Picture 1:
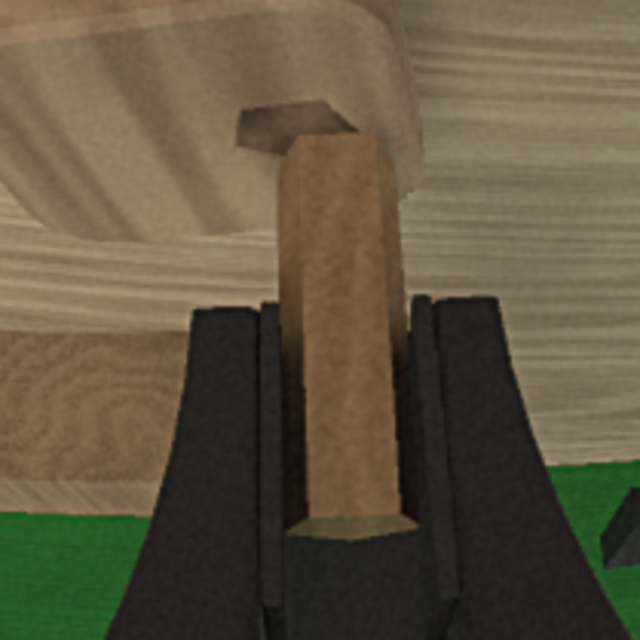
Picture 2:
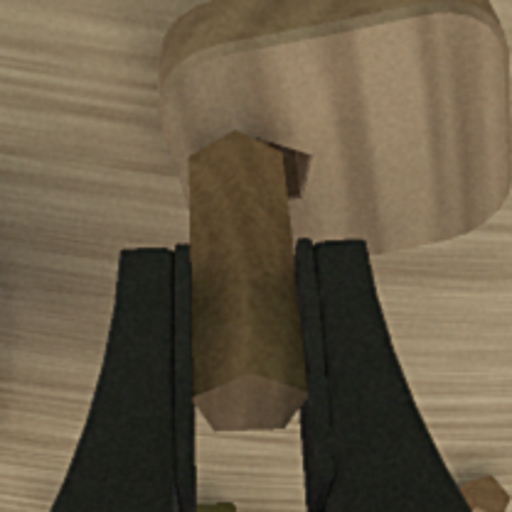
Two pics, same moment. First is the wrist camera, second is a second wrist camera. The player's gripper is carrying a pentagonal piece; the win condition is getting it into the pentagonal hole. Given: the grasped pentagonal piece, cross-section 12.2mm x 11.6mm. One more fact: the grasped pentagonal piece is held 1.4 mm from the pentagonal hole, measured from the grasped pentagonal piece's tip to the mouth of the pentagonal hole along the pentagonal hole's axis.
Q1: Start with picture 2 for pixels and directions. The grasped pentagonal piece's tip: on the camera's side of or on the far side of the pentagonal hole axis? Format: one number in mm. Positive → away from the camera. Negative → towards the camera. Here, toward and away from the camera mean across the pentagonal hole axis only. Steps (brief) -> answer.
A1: Picture 2: leading end at (235, 165), pentagonal hole at (266, 175)
Picture 1: leading end at (336, 159), pentagonal hole at (293, 132)
Let g be the gap along the axis, d the offset away from picture 2's camera, and s the offset to the right in picture 2
s ≈ -4.0 mm
In picture 2 it looks -1.7 mm out along the axis: 0.7 g + 0.72 d + 0.02 s = -1.7
In picture 1 it looks 2.8 mm out along the axis: 0.87 g - 0.5 d + 0.03 s = 2.8
Solving: g = 1.3 mm, d = -3.5 mm
Final answer: -3.5
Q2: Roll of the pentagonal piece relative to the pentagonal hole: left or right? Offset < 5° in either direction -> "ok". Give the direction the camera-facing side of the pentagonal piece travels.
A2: right
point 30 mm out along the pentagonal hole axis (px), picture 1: (300, 421)
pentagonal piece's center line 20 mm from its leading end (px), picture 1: (344, 342)
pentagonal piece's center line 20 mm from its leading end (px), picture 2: (242, 279)
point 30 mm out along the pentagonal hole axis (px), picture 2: (283, 352)
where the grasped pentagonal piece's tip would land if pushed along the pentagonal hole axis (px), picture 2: (235, 158)
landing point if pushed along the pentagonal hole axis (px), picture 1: (335, 147)
